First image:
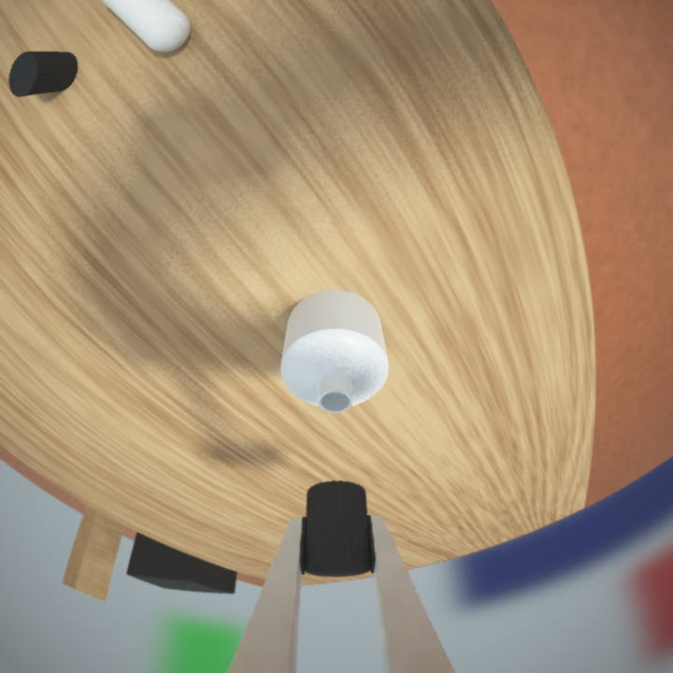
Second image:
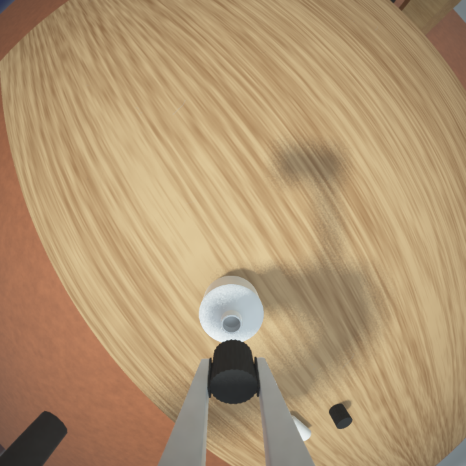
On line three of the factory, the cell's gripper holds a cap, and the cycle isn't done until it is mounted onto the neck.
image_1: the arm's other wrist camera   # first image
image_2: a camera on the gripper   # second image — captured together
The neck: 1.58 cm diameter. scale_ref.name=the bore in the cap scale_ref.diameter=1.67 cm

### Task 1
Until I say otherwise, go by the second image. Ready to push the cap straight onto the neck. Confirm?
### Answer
Yes. It's lined up and straight, so slide it straight on.

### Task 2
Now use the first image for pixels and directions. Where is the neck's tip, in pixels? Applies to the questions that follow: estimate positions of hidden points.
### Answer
(335,402)

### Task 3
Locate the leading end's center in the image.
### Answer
(336,493)

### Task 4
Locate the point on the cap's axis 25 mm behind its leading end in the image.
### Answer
(337,559)

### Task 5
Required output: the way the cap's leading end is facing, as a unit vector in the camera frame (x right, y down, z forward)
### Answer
[-0.01, -0.62, 0.79]

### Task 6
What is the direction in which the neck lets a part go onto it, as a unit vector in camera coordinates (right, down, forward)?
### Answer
[-0.01, -0.62, 0.79]

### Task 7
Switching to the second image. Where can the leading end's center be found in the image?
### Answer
(232,355)

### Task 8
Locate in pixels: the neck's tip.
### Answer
(231,324)

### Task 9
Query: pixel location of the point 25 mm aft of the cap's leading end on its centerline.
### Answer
(233,382)

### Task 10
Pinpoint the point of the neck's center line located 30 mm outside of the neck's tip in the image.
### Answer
(232,343)

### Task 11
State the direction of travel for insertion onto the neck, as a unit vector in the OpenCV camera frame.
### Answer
[-0.02, -0.02, 1.00]

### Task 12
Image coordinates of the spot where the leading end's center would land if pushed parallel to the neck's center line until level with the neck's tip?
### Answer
(231,324)

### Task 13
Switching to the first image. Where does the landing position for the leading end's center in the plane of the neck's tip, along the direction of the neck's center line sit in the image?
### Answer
(334,402)

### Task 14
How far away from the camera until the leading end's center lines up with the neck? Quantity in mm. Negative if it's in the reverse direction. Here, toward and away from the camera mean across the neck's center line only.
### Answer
0.1
